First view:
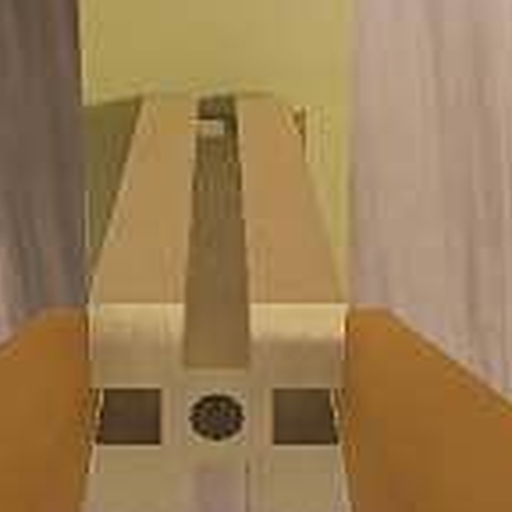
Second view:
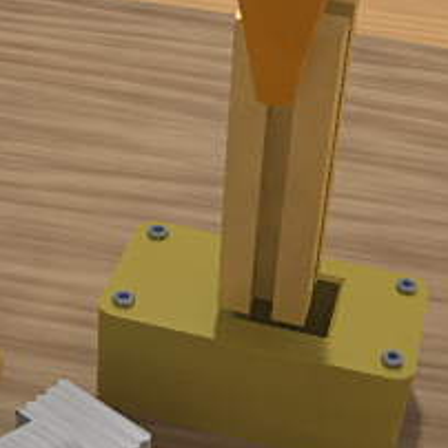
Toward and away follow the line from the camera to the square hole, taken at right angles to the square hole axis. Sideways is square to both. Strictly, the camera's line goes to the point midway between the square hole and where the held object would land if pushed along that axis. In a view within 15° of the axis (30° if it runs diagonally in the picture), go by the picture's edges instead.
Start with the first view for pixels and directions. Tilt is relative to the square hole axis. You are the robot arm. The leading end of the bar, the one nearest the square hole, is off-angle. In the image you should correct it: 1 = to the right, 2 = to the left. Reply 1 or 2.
2
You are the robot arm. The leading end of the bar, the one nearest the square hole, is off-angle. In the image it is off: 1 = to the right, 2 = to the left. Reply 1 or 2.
1
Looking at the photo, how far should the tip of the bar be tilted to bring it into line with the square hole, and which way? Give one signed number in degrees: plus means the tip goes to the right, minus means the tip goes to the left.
-7°
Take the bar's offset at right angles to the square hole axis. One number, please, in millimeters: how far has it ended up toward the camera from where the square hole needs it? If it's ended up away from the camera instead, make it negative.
+5 mm
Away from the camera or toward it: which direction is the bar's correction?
Away from the camera.
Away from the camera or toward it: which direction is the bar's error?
Toward the camera.
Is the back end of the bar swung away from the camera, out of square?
No
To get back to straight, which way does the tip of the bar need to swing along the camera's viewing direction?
Toward the camera
